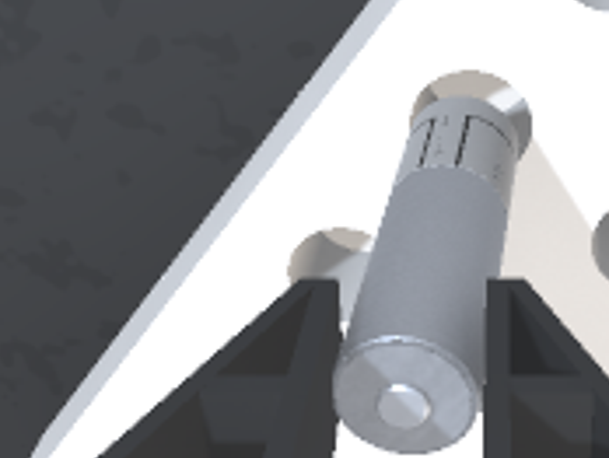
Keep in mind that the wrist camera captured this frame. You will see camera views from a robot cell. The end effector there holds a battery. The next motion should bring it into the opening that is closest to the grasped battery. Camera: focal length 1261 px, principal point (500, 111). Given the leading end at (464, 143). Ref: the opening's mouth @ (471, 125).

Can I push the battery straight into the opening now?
Not yet. Swing the battery's back end 3° to the right, pivoting on its leading end. Then guide it straight in.
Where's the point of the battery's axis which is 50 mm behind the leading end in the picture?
(403, 400)
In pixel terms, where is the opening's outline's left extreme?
(410, 117)
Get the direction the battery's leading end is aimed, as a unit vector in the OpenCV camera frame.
[0.09, -0.46, 0.88]
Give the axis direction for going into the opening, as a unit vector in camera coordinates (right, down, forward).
[0.04, -0.46, 0.89]
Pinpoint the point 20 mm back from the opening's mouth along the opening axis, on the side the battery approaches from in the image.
(460, 205)
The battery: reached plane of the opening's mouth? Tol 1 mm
no
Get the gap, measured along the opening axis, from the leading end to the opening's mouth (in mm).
4 mm
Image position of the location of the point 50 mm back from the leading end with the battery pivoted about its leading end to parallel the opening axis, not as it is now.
(428, 401)
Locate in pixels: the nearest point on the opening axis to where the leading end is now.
(469, 141)
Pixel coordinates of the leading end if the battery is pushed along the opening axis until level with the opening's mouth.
(466, 128)
